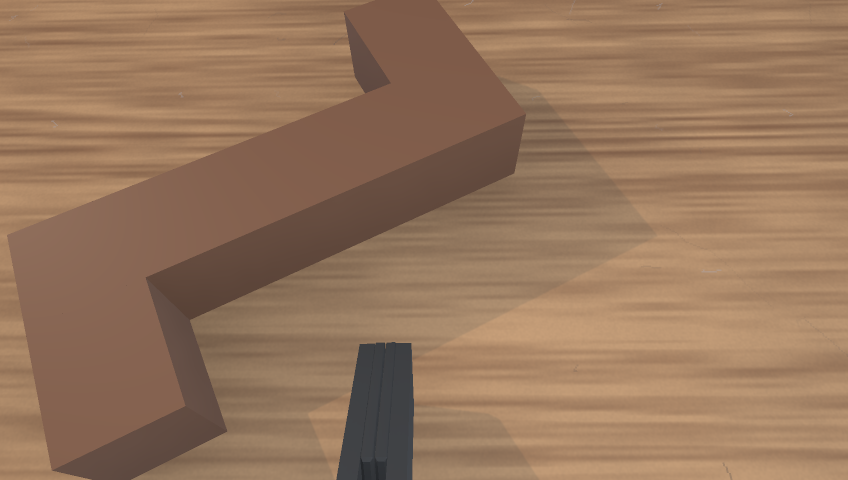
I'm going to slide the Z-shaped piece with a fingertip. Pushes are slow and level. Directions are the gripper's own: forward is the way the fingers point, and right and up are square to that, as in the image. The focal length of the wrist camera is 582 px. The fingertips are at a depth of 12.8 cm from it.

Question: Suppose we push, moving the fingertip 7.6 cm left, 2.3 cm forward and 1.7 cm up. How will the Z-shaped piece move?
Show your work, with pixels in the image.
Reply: The push goes from [387, 373] to [77, 264].
In the image, it goes mostly left.
The center of mass is at [291, 200]. Projected to the push's height, it's at [296, 211].
The push's line passes below the center of mass.
Pushing left, below the center of mass, turns it clockwise.
Answer: It slides, and turns clockwise by about 30° (seen from above).
